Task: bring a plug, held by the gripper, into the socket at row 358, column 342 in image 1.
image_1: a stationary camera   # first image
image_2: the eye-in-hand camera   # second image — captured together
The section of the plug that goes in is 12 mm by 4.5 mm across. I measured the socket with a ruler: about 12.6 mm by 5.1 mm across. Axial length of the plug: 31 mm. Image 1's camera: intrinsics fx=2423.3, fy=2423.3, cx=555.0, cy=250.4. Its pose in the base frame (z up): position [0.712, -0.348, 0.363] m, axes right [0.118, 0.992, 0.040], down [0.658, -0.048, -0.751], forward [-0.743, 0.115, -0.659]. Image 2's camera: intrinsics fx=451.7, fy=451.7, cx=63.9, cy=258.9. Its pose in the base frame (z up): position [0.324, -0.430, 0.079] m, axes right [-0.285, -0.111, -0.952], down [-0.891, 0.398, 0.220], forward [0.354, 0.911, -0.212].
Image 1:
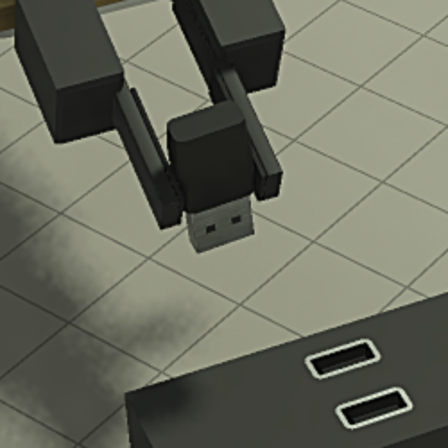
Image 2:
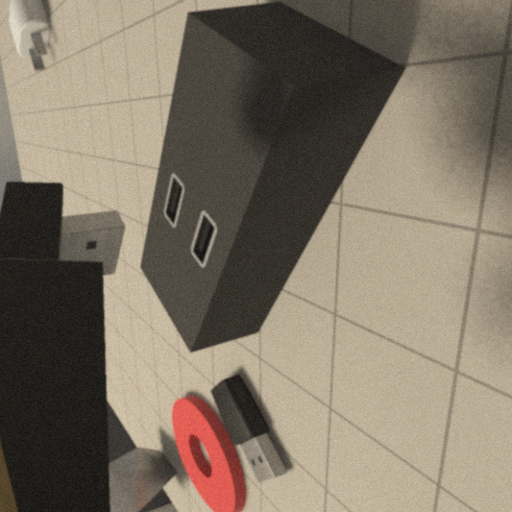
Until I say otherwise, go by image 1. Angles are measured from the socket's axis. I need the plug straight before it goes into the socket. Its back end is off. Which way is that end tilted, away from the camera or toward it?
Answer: Toward the camera.
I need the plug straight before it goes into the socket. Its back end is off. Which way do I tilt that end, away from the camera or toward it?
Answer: Away from the camera.
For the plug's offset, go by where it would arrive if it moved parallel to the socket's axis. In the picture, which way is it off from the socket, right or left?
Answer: left
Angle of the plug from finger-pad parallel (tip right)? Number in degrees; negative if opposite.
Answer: 4
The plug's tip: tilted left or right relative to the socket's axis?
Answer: right
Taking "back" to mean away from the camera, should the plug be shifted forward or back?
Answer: forward
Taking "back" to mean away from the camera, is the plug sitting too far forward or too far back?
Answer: too far back
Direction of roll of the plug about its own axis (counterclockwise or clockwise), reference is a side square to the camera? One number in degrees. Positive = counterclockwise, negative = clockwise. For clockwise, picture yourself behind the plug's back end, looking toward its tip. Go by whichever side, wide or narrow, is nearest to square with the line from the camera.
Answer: 16
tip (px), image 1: (222, 237)
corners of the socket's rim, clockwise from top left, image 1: (309, 360), (366, 341), (376, 357), (319, 376)
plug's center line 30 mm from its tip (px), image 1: (206, 124)
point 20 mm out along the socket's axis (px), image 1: (341, 285)
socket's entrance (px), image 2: (203, 240)
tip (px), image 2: (116, 243)
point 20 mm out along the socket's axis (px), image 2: (127, 258)
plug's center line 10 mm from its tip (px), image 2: (62, 250)
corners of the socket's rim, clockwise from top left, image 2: (203, 213), (215, 227), (202, 264), (192, 250)
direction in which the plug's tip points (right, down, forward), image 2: [0.96, -0.13, 0.23]
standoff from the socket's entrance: 30 mm
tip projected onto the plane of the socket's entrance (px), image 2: (258, 210)
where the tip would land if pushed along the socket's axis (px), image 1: (229, 348)
